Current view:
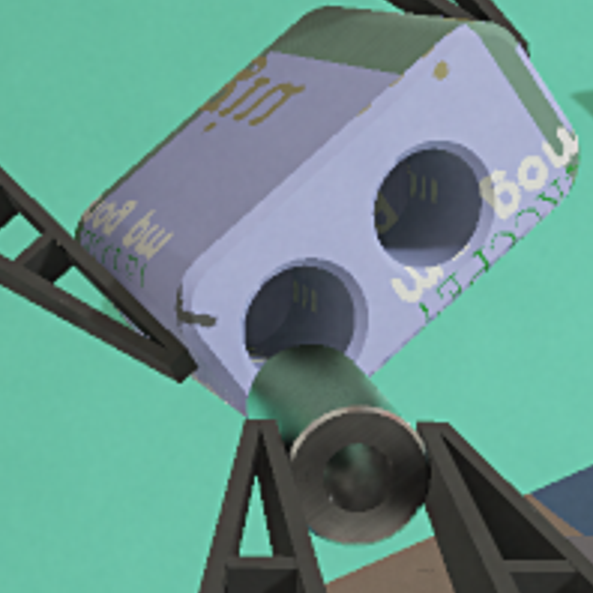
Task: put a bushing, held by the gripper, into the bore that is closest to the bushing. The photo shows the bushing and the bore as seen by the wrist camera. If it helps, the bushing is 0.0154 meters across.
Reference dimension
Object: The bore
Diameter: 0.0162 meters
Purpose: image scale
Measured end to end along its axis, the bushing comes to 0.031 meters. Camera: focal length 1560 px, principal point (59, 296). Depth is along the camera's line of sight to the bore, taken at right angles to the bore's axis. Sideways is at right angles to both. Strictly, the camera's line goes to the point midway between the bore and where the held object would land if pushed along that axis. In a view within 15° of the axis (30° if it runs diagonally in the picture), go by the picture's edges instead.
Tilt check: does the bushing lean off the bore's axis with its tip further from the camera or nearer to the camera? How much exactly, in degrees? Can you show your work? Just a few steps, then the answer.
Tip at (309, 404)
30 mm back along its center line: (357, 476)
If it were straight, that would be at (434, 485)
The difference has a component of 63.4 px nearer to the camera
At about 7.95 px/mm, that's 63.4 / 7.95 = 8.0 mm
Its back end leans asin(8.0 / 30) = 15° that way, so its tip points further from the camera
Answer: further, 15°
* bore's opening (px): (304, 328)
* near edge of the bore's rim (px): (257, 299)
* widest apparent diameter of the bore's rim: 123 px
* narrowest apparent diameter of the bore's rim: 107 px
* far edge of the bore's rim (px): (349, 355)
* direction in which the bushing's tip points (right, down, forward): [-0.01, -0.18, 0.98]
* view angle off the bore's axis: 30°
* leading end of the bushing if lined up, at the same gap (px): (348, 352)
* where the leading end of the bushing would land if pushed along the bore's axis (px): (266, 377)
